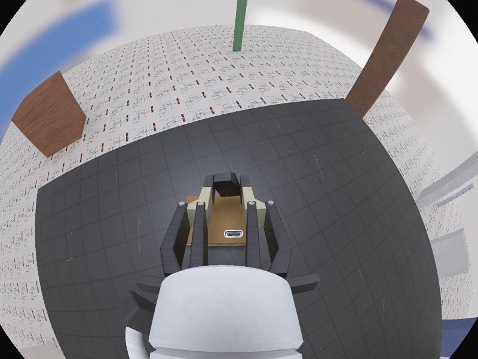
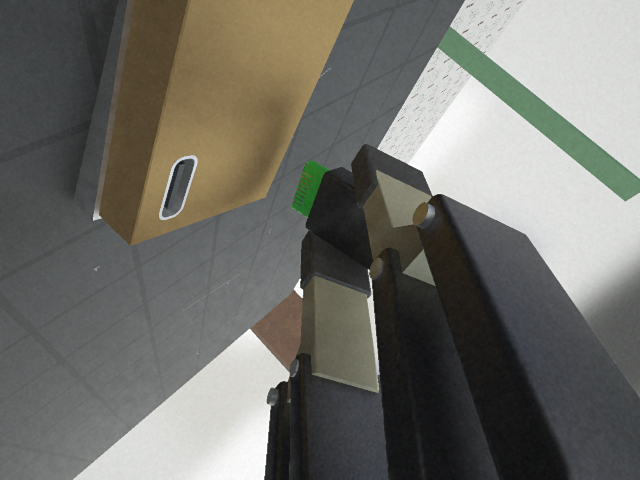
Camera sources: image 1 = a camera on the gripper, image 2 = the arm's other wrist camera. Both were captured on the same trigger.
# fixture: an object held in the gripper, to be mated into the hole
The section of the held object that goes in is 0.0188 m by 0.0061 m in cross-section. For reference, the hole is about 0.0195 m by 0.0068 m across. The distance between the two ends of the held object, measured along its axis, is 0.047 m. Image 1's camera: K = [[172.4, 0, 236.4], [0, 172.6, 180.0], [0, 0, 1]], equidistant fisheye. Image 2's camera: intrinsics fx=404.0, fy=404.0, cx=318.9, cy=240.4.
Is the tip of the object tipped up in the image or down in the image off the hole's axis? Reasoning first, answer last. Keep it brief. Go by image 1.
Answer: Tip at [232, 194]
30 mm back along its center line: [226, 184]
If it were straight, that would be at [230, 183]
The difference has a component of 0.8 px down in the image
At about 0.9 px/mm, that's 0.8 / 0.9 = 0.9 mm
Its rear end leans asin(0.9 / 30) = 2° that way, so its tip points up in the image
Answer: up

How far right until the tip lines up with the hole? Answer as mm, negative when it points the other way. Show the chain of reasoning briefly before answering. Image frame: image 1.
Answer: Tip at [232, 194], hole at [233, 233]
Gap along the axis ≈ 13.2 mm
Pushed straight in, it lands at [232, 198]
Its miss has a component of 1.1 px left
Scale that way ≈ 0.84 px/mm
Offset = 1.1 / 0.84 = 1.3 mm
Answer: 1.3

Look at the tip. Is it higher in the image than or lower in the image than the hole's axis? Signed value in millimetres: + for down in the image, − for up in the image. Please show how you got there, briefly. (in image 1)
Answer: Tip at [232, 194], hole at [233, 233]
Gap along the axis ≈ 13.2 mm
Pushed straight in, it lands at [232, 198]
Its miss has a component of 35.7 px up in the image
Scale that way ≈ 0.81 px/mm
Offset = 35.7 / 0.81 = 44.1 mm
Answer: -44.1

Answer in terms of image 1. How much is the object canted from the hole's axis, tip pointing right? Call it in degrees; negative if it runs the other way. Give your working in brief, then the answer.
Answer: Tip at [232, 194]
30 mm back along its center line: [226, 184]
If it were straight, that would be at [230, 183]
The difference has a component of 4.2 px left
At about 0.99 px/mm, that's 4.2 / 0.99 = 4.2 mm
Its rear end leans asin(4.2 / 30) = 8° that way, so its tip points right
Answer: 8

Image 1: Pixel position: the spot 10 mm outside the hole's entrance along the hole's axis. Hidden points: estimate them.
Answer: [233, 232]

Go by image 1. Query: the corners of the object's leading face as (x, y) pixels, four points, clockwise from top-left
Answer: [224, 192], [240, 191], [240, 196], [224, 197]

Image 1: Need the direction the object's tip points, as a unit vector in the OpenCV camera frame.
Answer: [0.16, 0.41, 0.90]

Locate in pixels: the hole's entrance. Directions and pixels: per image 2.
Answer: [177, 188]

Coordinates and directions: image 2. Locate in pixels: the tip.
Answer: [302, 184]

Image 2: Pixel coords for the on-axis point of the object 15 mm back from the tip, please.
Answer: [336, 205]

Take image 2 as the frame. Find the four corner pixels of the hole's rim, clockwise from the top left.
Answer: [176, 160], [196, 157], [179, 213], [159, 219]

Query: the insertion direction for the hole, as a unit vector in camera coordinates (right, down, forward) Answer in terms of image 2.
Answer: [-0.75, -0.62, 0.24]

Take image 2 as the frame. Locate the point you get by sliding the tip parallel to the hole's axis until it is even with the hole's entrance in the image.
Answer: [275, 163]

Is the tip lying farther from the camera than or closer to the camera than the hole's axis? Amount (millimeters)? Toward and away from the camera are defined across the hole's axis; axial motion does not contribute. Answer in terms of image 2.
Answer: 36.1 mm farther

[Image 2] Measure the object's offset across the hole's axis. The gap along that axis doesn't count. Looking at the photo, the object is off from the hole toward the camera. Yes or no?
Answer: No
